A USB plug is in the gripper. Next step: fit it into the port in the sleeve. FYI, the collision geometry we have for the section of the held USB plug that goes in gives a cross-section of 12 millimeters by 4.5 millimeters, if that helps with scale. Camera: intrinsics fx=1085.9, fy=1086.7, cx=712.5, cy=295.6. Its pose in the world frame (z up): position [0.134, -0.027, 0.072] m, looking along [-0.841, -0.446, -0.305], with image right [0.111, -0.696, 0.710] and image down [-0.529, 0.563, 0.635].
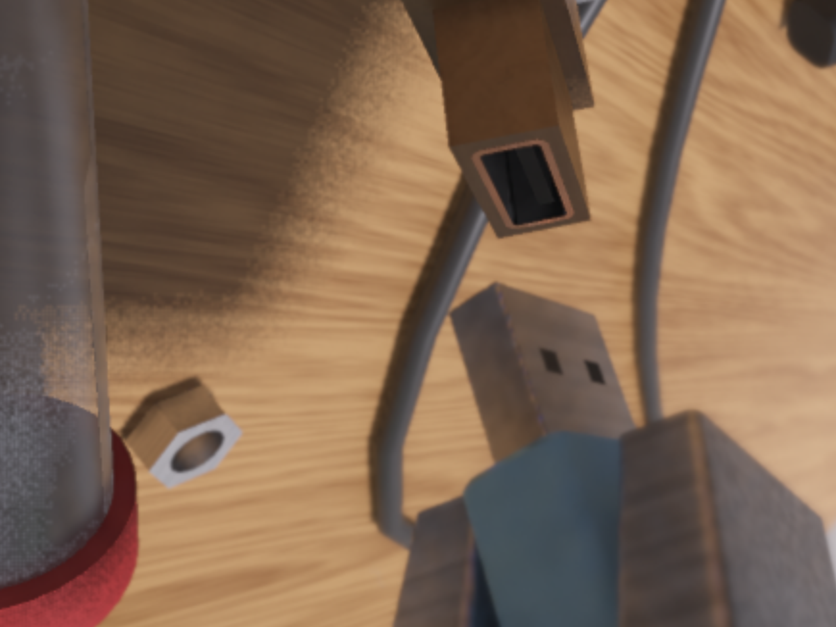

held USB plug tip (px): (524, 311)
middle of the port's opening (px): (526, 186)
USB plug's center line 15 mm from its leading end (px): (590, 506)
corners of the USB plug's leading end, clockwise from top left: (445, 310), (495, 278), (595, 312), (550, 340)
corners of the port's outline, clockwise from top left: (478, 154), (540, 142), (568, 215), (513, 226)
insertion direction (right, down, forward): [-0.19, -0.90, 0.39]
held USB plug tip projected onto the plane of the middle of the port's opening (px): (501, 144)
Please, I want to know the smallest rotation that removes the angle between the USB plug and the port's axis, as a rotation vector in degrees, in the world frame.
[-9, -3, 0]
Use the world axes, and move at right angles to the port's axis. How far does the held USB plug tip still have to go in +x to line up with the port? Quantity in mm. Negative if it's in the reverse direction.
-6.7
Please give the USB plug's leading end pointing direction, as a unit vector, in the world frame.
[0.09, -0.41, -0.91]
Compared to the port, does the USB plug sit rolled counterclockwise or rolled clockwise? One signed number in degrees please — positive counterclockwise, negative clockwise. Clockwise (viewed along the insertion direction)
26
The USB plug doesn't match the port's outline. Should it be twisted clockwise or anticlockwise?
clockwise
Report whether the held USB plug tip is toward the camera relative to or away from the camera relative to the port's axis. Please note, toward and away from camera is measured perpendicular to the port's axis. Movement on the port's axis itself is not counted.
toward
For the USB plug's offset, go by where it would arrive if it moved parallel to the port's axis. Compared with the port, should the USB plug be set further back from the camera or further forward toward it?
Further back
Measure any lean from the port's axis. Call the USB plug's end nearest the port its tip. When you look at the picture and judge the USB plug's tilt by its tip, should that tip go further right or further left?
The tip should go further right.
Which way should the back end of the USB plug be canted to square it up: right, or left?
It should be canted left.
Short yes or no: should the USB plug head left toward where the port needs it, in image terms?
No
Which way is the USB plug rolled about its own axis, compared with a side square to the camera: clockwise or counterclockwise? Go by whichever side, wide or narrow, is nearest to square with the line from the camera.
counterclockwise
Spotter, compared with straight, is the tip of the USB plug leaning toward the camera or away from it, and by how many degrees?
Away from the camera, 2°
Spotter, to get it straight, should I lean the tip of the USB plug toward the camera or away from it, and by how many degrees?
Toward the camera, 2°
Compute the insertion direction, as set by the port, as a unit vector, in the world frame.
[0.13, -0.55, -0.83]
